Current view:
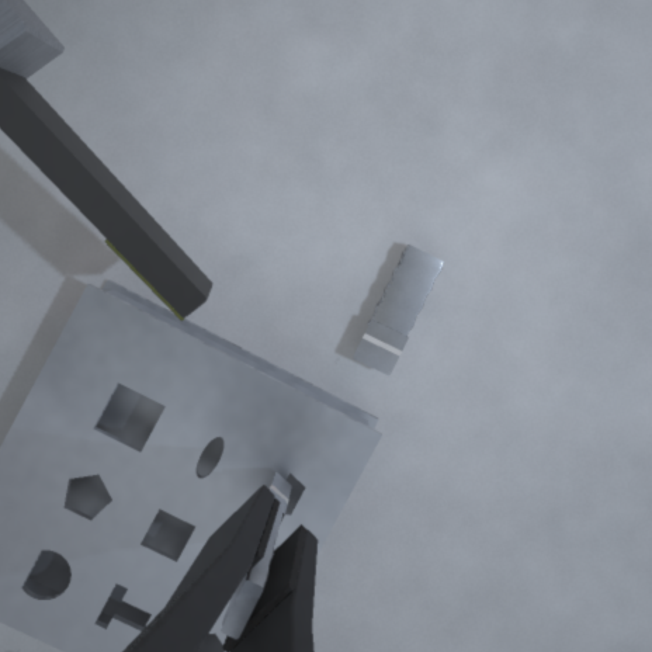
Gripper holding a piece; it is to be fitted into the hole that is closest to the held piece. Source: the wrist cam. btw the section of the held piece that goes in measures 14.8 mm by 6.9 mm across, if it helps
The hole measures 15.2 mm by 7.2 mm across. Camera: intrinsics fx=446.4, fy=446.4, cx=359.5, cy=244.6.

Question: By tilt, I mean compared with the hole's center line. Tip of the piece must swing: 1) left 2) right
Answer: 1
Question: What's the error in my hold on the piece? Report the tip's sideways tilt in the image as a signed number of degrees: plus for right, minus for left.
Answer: 2°
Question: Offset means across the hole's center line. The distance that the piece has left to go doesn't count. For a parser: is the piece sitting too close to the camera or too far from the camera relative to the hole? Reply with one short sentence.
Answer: It is too close to the camera.
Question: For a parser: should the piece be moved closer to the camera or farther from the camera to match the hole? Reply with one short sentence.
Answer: It should be moved farther from the camera.
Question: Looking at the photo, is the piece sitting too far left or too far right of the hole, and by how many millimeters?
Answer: Too far left, 4.6 mm
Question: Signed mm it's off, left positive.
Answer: 4.6 mm
